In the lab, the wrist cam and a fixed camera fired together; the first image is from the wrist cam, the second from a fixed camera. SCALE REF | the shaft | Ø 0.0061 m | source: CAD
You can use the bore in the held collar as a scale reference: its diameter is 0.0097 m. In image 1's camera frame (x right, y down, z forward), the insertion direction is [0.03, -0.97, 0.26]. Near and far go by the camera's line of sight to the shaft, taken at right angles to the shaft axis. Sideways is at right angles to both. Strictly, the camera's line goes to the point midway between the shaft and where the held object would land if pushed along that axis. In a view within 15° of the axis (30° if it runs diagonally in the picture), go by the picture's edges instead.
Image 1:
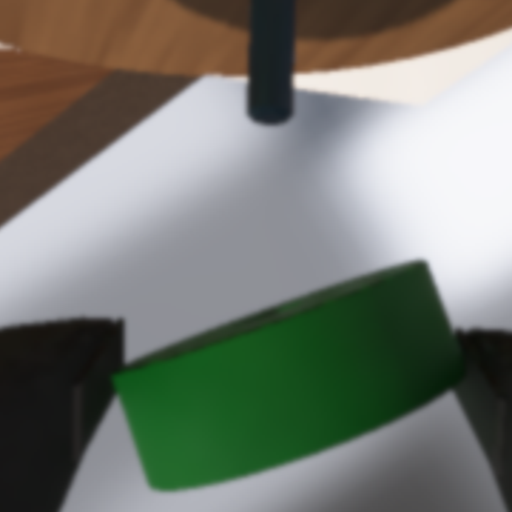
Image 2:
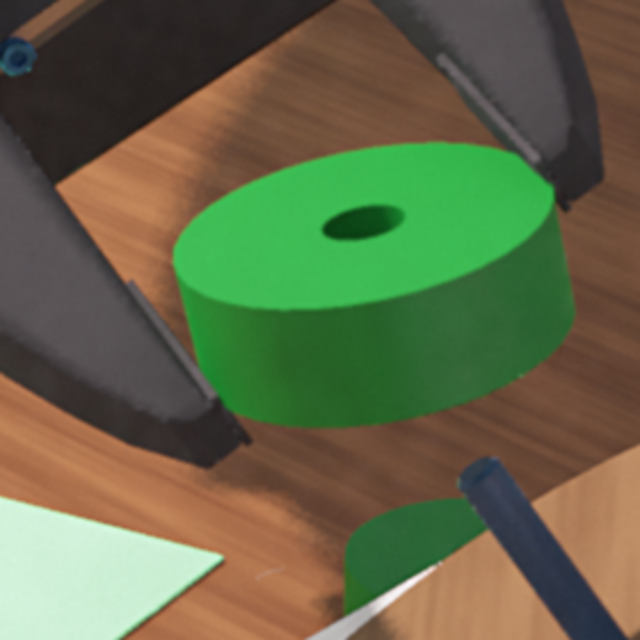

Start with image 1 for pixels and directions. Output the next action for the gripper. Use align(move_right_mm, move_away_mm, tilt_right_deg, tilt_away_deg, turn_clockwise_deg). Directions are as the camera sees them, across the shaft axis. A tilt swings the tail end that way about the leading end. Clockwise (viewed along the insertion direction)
align(-0.6, -11.5, -21, -10, 0)
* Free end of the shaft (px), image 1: (269, 120)
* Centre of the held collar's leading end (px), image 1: (268, 313)
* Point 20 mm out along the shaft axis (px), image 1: (264, 279)
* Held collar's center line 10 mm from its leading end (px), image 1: (294, 387)
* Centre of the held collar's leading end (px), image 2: (389, 340)
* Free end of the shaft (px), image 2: (474, 468)
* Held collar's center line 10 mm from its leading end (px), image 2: (372, 261)
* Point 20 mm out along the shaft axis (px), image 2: (380, 338)
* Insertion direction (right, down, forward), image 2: [0.51, 0.73, 0.45]
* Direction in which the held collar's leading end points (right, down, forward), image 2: [0.13, 0.84, 0.53]
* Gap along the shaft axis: 23 mm
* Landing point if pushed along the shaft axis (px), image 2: (499, 491)
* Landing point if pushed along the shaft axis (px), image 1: (273, 147)

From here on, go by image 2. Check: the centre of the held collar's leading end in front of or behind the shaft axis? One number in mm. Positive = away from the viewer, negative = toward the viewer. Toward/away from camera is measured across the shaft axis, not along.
-12

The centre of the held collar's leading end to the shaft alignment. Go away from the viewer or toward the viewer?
Away

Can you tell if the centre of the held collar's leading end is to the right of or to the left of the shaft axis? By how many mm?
Right, 1 mm

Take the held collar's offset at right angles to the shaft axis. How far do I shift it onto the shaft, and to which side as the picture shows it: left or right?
1 mm to the left
